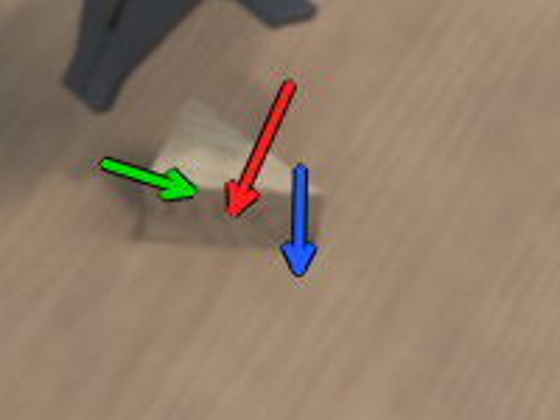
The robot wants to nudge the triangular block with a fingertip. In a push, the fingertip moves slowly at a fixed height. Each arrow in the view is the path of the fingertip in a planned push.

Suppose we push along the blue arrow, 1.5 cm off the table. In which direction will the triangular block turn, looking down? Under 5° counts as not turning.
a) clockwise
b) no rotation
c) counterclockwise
a
